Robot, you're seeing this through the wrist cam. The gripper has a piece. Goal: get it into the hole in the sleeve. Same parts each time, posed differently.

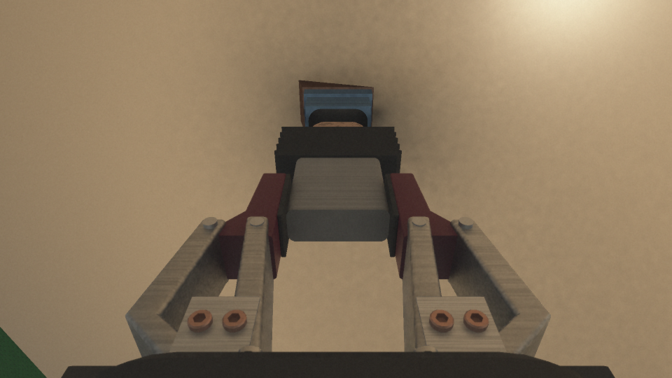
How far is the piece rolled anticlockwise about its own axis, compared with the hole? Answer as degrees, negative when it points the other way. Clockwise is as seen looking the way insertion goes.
0
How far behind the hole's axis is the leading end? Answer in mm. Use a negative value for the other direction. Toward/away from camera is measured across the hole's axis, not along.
0.0
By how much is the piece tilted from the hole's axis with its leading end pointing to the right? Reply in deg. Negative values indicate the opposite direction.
0
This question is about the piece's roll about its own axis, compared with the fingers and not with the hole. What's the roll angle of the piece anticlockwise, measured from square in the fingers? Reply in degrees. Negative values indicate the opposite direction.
0
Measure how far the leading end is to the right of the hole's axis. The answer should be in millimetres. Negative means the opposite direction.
0.0
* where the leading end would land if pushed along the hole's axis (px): [338, 124]
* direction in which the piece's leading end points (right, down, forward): [0.00, -0.53, 0.85]
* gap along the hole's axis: 11.0 mm

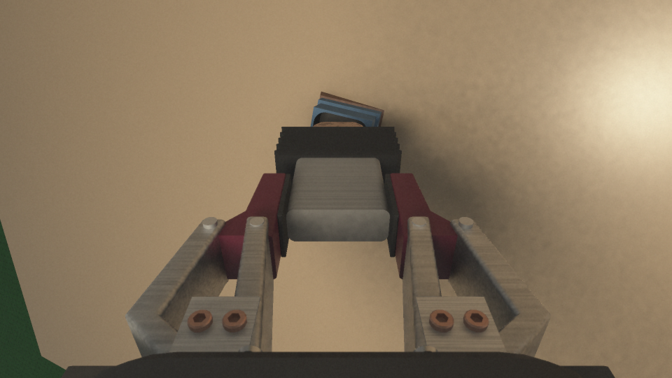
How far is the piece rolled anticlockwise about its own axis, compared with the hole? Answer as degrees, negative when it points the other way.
10
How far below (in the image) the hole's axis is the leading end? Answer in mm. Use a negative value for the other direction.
-4.5
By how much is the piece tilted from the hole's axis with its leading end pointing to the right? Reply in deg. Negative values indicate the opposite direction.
-13
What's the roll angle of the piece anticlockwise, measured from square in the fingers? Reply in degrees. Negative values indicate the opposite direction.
0
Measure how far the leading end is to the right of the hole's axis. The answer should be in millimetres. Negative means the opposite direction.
4.4
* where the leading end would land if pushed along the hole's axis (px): [346, 124]
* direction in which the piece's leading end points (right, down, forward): [0.00, -0.53, 0.85]
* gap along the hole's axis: 22.4 mm

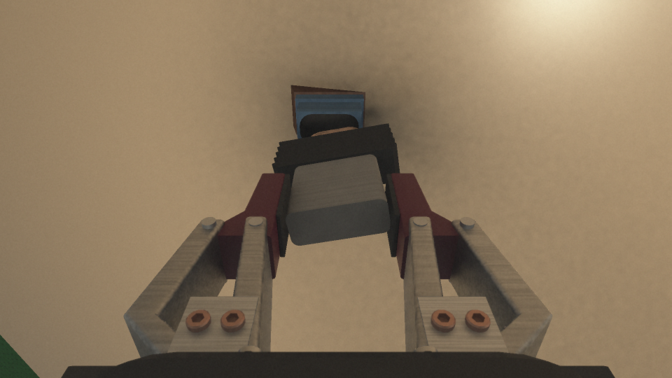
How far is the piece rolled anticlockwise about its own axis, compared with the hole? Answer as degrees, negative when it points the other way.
10
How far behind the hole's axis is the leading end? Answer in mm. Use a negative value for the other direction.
1.7
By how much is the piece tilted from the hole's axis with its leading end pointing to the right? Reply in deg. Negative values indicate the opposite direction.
-1
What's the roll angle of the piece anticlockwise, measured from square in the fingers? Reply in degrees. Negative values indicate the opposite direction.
10
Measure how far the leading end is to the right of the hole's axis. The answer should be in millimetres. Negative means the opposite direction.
4.1
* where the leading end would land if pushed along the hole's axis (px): [336, 132]
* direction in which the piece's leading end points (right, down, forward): [-0.01, -0.47, 0.88]
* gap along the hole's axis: 9.9 mm
